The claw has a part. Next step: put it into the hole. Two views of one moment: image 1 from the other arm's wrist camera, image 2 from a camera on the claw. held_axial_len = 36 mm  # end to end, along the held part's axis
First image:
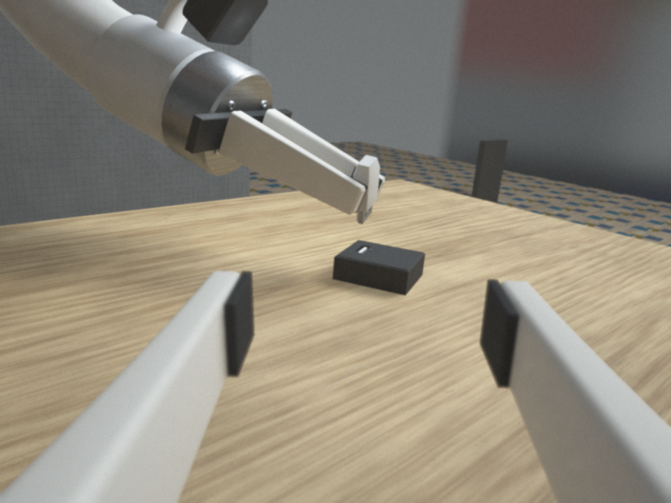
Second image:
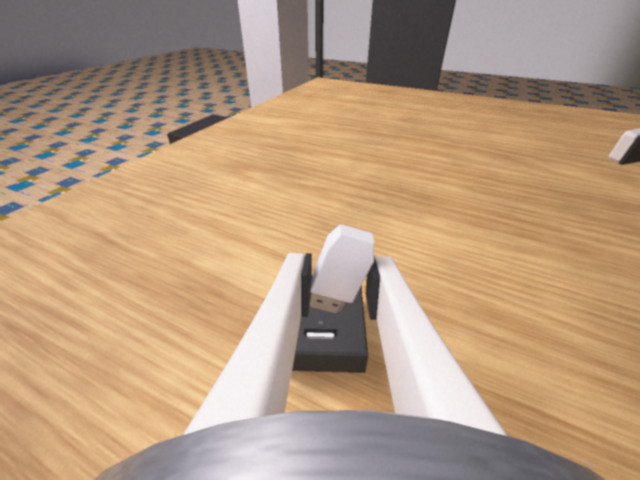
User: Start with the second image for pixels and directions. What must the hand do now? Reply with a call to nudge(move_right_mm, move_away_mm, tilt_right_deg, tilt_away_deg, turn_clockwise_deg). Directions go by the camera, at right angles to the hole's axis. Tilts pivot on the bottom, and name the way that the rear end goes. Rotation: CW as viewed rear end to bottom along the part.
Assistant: nudge(-1.3, 0.6, -17, -5, -1)
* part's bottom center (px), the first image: (363, 217)
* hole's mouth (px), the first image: (362, 248)
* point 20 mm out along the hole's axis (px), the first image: (365, 215)
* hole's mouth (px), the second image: (320, 333)
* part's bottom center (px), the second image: (324, 306)
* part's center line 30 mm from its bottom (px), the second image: (351, 246)
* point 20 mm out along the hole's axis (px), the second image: (320, 303)
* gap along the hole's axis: 18.9 mm
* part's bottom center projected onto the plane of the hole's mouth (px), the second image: (323, 334)
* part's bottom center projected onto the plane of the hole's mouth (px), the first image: (360, 249)
